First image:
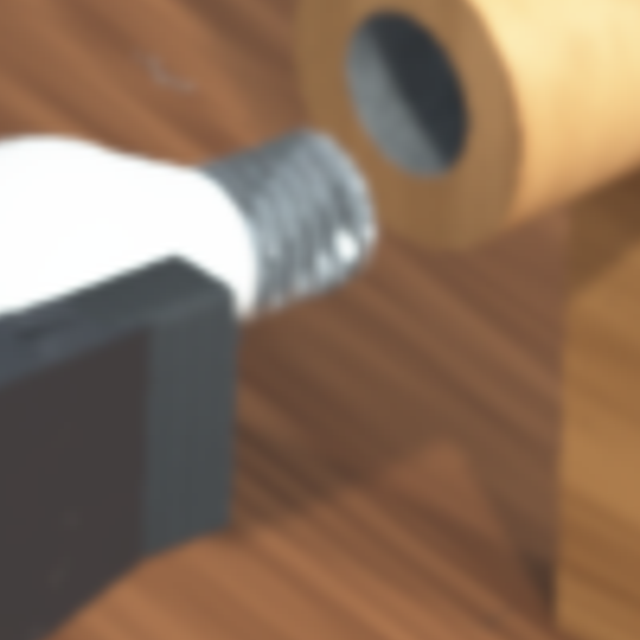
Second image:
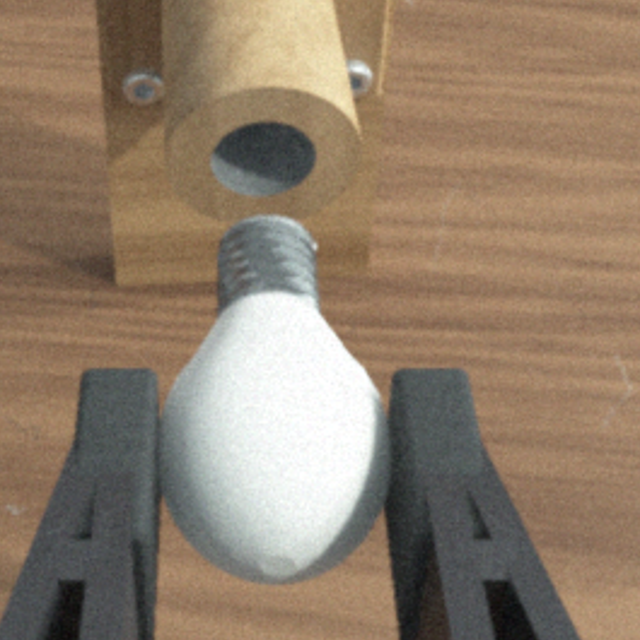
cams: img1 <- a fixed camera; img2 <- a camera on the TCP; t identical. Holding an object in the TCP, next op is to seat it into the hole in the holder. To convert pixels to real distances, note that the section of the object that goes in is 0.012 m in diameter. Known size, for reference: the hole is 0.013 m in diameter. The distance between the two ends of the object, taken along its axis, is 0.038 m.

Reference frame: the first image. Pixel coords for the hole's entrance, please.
(407, 93)
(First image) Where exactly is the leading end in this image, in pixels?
(325, 206)
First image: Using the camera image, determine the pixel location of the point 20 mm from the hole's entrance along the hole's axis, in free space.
(204, 184)
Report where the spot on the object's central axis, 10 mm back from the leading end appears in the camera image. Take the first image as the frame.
(218, 245)
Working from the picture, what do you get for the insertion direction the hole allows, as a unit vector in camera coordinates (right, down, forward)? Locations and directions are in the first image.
[0.69, -0.27, 0.68]
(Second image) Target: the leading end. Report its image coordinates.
(266, 247)
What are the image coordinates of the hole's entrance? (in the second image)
(263, 159)
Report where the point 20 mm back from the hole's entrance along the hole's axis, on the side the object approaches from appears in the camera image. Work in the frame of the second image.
(279, 296)
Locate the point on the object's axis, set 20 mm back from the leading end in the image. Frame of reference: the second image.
(271, 393)
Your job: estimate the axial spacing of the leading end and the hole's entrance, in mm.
8
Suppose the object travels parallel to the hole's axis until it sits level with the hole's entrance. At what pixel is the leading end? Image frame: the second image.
(260, 196)
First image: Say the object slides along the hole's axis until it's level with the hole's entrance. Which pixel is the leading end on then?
(403, 170)
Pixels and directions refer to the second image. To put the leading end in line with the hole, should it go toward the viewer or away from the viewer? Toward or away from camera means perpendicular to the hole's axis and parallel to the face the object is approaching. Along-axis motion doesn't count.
Toward
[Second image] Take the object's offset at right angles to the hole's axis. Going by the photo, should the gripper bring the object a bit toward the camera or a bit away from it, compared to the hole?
A bit toward the camera, 6 mm.
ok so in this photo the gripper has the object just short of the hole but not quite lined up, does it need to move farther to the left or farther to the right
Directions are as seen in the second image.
farther to the right
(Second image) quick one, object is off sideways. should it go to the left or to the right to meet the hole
to the right
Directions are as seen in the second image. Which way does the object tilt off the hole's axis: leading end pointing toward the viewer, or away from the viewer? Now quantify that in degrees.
3 degrees away
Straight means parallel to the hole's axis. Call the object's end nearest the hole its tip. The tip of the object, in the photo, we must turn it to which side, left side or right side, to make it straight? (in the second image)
left
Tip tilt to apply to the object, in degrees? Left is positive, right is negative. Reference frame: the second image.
+3°
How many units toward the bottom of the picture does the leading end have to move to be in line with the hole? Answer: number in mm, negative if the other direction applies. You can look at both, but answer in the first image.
-5
